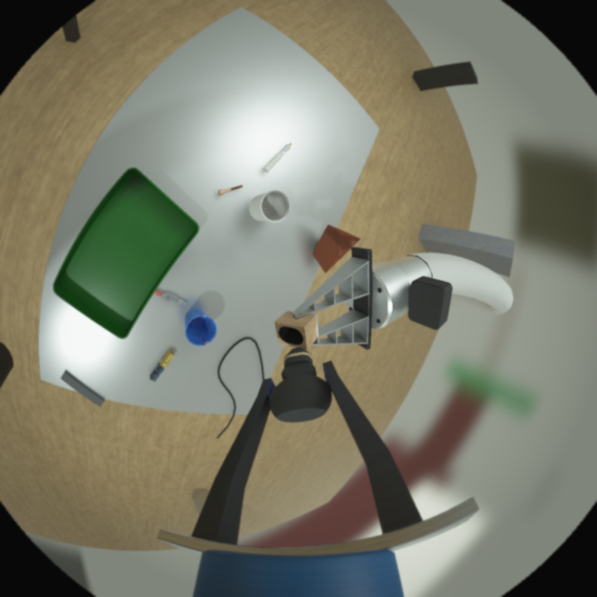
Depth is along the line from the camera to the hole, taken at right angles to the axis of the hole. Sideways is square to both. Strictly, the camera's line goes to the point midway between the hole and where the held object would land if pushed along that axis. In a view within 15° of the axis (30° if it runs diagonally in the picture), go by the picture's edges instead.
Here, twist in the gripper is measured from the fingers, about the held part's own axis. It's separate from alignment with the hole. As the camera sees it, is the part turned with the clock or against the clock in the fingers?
with

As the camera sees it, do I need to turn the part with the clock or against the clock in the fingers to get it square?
against

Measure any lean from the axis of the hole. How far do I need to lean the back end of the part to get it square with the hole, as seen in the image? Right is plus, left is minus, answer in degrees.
-23°

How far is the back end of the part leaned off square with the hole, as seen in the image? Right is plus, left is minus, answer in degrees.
23°

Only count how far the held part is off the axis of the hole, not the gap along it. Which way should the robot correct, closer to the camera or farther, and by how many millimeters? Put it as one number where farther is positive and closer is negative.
-3.5 mm

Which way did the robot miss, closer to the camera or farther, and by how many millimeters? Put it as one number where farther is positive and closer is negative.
+3.5 mm

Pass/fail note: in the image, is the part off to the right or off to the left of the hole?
Off to the right

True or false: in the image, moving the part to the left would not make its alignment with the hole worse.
True

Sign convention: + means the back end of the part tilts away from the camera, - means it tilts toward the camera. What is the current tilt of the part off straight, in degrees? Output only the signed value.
-20

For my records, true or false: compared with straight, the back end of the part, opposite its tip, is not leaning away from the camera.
True

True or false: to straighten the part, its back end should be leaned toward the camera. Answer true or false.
false
